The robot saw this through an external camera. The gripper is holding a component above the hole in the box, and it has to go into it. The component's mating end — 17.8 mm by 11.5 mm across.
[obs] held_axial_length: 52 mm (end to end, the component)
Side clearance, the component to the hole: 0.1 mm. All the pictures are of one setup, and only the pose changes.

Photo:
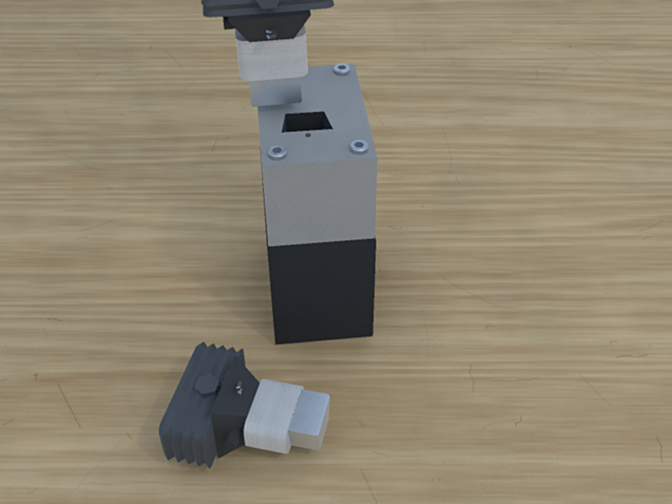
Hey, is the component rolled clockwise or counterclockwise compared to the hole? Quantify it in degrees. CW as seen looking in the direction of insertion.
1° counterclockwise

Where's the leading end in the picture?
[275, 97]

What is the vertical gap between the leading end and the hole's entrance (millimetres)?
4.1

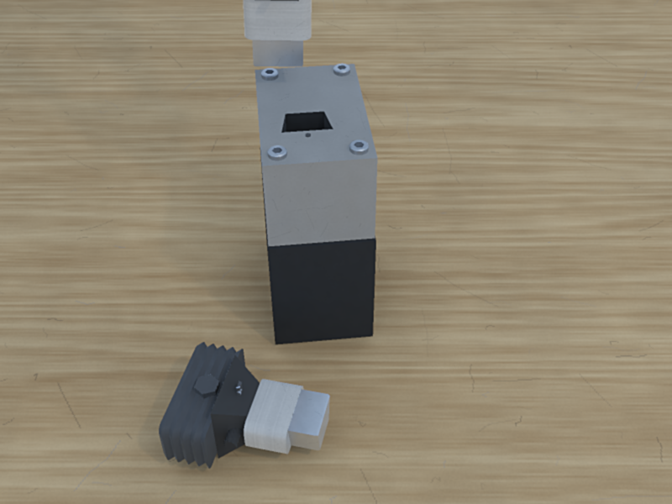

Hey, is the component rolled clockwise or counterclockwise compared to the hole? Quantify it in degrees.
5° clockwise

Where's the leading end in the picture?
[278, 59]

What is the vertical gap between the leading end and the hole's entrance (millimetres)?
10.8

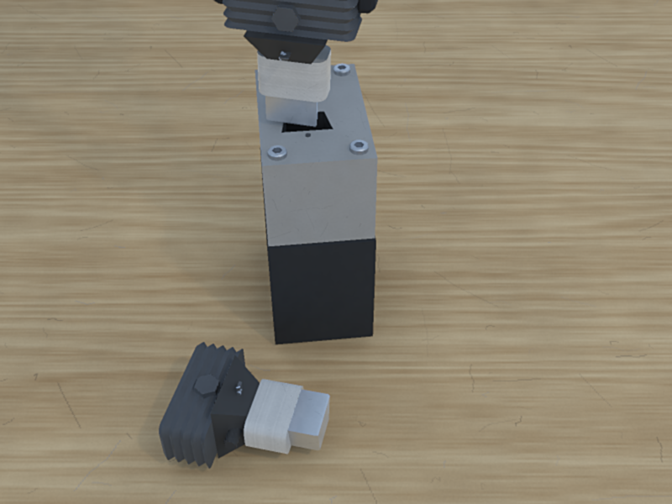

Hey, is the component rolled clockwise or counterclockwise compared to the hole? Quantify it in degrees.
17° clockwise

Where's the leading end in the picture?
[295, 114]

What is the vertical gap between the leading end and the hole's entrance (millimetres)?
2.2

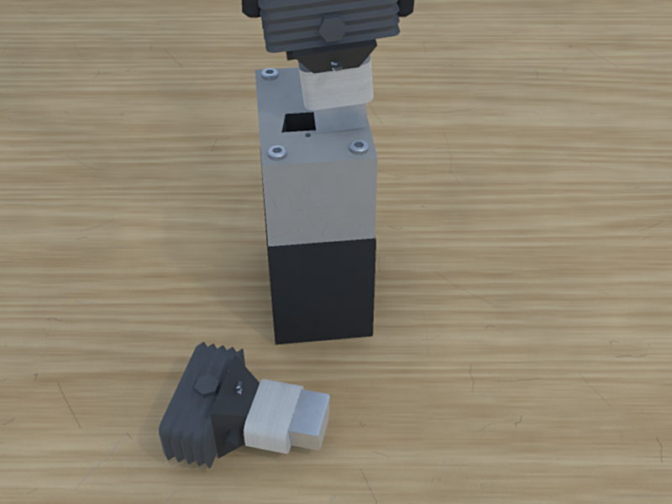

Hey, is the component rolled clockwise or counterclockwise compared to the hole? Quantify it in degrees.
0°

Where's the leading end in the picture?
[340, 121]

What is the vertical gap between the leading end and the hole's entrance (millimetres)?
1.0

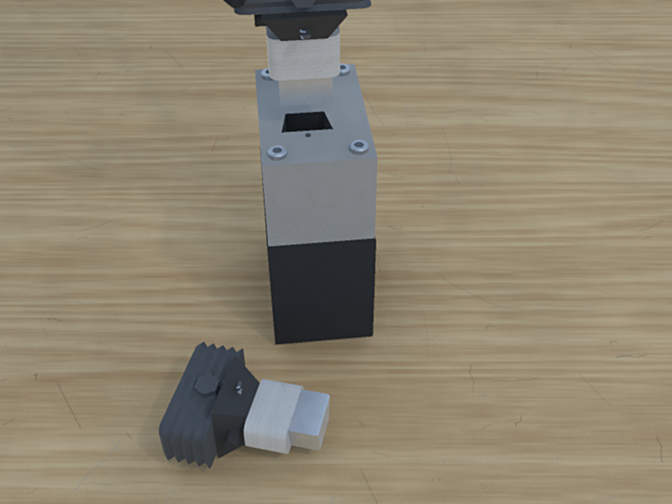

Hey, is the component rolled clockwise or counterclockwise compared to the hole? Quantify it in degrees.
0°

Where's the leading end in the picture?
[305, 96]

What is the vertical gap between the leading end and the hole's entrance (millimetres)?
10.4
